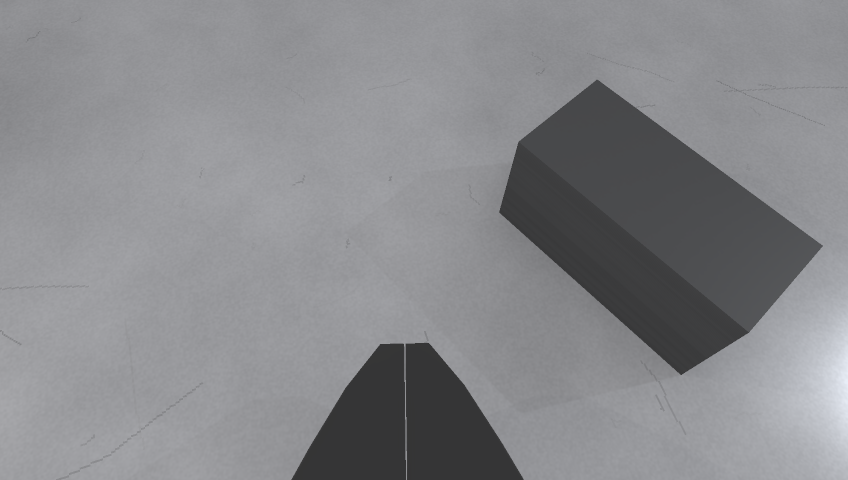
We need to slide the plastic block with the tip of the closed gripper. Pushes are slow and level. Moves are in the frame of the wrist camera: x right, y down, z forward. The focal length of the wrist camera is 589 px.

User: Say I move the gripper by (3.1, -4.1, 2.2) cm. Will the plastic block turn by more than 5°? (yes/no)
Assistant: yes

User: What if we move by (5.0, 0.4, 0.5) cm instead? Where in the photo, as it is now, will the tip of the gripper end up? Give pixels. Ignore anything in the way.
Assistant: (651, 388)
